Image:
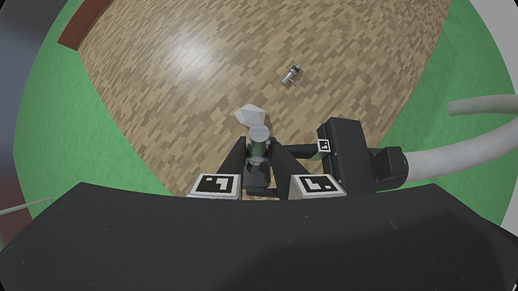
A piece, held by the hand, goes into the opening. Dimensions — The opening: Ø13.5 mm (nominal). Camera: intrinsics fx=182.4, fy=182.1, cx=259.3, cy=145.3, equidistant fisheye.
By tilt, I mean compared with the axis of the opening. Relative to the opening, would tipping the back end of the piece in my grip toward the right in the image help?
No
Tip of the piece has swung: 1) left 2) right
1
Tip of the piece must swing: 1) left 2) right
2
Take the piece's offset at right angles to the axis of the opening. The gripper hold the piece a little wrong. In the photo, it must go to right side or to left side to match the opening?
Left side
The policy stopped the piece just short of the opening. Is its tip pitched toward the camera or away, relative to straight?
Its tip is pitched away from the camera.
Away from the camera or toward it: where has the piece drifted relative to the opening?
Away from it
